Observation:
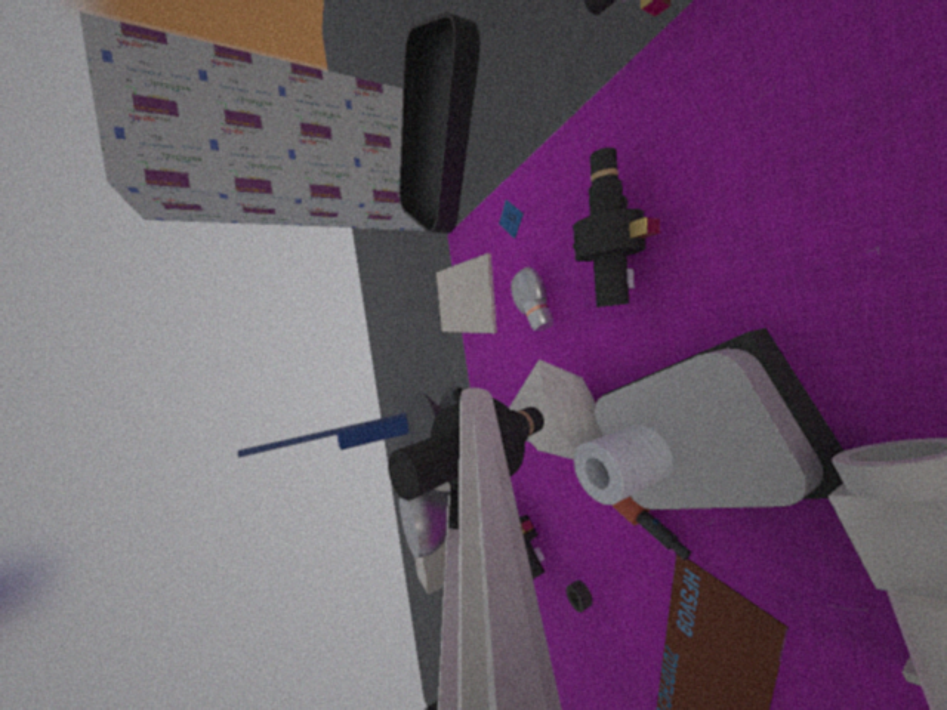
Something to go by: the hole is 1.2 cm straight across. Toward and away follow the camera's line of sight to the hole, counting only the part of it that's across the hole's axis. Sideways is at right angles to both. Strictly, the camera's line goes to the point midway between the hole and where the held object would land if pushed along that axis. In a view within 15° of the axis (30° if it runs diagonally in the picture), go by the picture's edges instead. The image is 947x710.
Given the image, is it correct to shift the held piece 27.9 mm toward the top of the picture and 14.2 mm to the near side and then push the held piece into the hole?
No. That move goes the wrong way. Tilt the held piece's rear end 6.3 degrees toward the top of the picture and 18.6 degrees to the far side, pivoting on its tip. Shift the held piece 27.9 mm toward the bottom of the picture and 14.2 mm to the near side. Then guide it straight in.

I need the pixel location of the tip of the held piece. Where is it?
(533, 419)

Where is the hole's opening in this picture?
(596, 473)

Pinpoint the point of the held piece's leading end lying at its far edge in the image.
(524, 423)

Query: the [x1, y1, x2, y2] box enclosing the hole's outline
[584, 457, 609, 489]

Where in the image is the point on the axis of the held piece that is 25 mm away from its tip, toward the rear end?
(498, 434)

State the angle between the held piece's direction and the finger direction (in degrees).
46.8

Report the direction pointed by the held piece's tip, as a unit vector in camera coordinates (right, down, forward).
[0.67, -0.09, 0.73]

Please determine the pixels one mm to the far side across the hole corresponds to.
1.8

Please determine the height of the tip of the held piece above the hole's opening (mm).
8.4

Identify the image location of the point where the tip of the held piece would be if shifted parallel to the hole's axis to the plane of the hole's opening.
(548, 414)

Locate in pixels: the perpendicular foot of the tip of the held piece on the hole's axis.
(580, 480)

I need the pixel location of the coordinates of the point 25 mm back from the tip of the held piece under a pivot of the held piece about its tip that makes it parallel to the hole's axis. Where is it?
(484, 433)
